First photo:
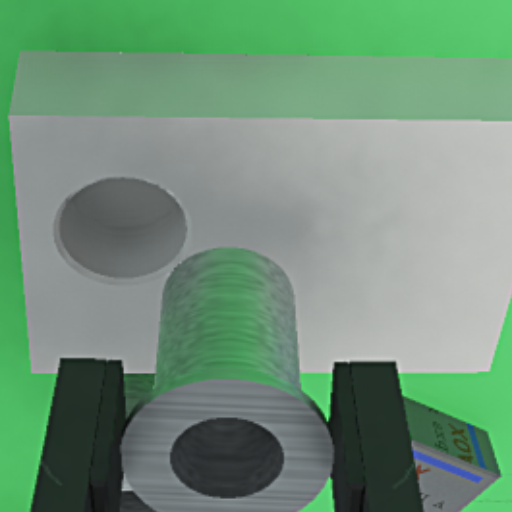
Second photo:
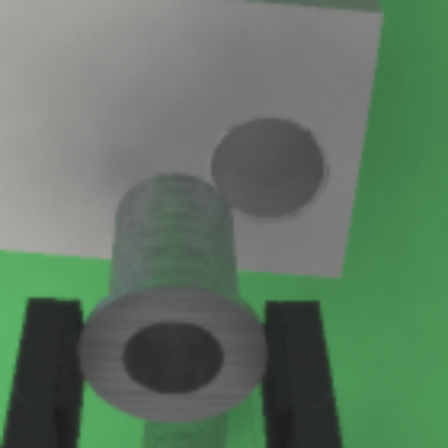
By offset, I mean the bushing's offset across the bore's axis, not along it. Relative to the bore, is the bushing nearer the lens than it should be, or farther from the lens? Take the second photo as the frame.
Farther
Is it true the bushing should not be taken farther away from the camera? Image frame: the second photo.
Yes
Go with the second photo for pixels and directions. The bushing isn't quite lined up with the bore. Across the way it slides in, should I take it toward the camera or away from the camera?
toward
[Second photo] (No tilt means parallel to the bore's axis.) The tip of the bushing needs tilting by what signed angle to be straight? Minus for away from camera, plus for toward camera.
-4°
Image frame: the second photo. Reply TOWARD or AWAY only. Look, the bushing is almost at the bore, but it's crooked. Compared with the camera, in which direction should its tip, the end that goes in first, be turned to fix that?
AWAY
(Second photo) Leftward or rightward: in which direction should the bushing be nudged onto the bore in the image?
Rightward
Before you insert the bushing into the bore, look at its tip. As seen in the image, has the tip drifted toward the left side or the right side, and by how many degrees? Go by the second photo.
The left side, 4 degrees
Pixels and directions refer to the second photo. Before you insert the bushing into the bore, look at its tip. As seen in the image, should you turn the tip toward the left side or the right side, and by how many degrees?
The right side, 4 degrees
